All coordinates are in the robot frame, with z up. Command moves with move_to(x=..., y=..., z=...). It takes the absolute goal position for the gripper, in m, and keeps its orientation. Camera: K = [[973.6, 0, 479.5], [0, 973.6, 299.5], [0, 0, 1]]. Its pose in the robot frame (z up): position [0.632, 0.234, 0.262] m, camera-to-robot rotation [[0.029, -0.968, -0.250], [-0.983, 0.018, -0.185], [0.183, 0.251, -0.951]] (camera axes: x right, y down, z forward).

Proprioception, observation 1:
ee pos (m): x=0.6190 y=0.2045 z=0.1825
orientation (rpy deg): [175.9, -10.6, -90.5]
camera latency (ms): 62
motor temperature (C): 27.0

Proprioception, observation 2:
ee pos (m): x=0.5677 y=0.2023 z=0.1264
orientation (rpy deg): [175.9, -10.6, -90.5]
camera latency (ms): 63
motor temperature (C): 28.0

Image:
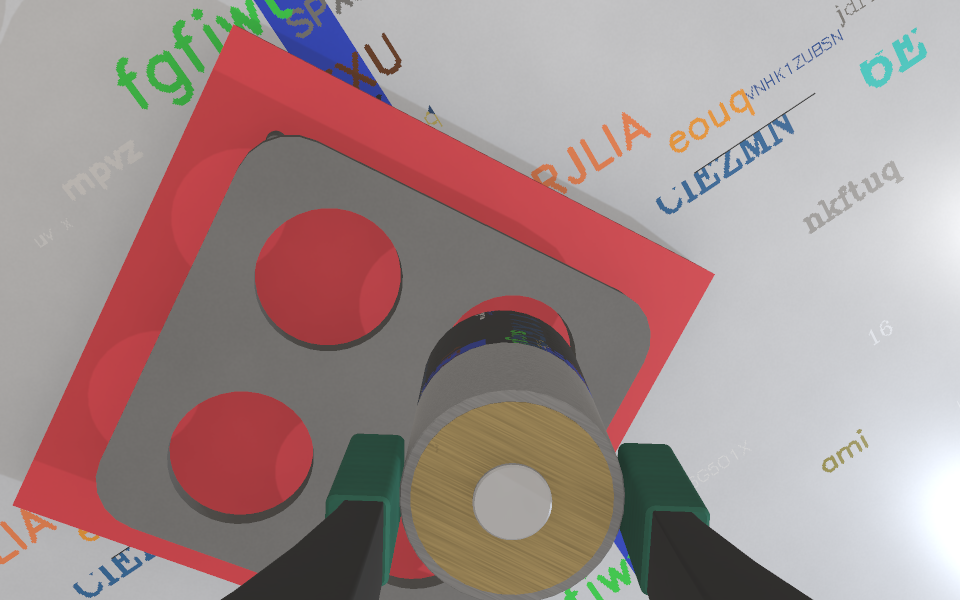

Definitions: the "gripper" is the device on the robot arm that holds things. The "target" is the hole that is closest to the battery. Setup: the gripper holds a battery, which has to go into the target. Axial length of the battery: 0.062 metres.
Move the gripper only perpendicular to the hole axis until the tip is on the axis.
move_to(x=0.5592, y=0.1915, z=0.1264)
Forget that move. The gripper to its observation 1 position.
move_to(x=0.6190, y=0.2045, z=0.1825)
